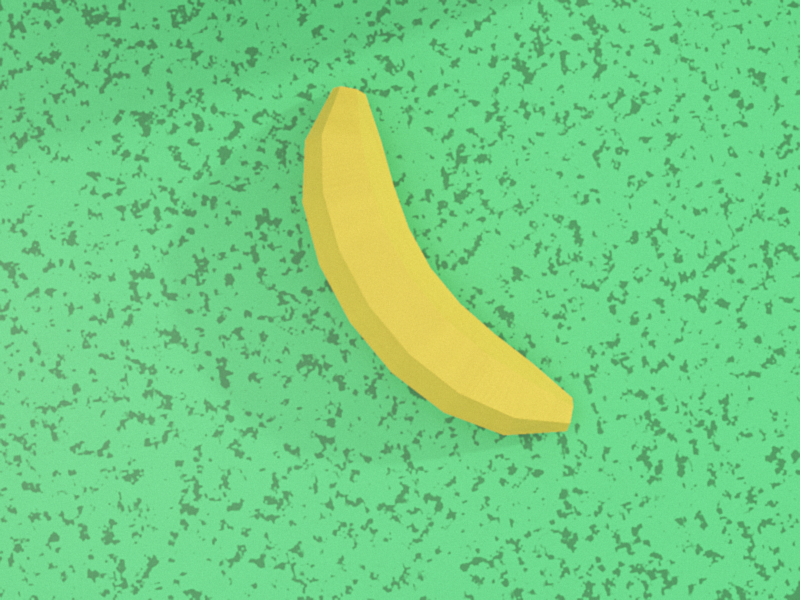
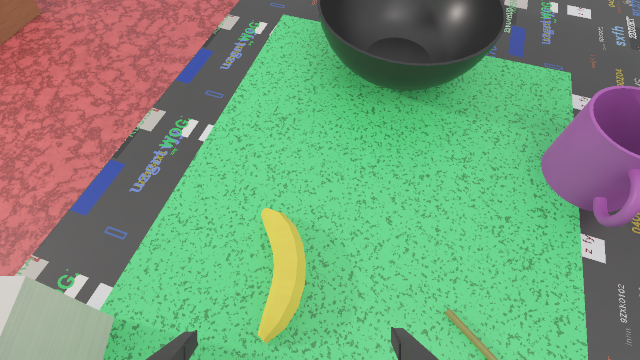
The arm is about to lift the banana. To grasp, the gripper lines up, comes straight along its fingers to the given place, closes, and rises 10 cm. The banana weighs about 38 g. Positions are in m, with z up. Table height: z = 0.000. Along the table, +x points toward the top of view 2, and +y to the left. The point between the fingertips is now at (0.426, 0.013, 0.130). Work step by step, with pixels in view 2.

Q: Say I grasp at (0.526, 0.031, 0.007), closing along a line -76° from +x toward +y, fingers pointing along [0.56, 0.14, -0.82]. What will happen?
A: Open fingertips: (236, 250) and (333, 228)
Their height above the table: 0.007 m
Way in: clear.
The fingers overlap it by 0.022 m from their tips.
Width at the pads: 0.026 m
Once gripped, the pads press on it about 5° from head-on.
Weight: about 38 g
Center of mass: (283, 265)
The pads can hold that.
Answer: It's held firmly, and lifts cleanly.
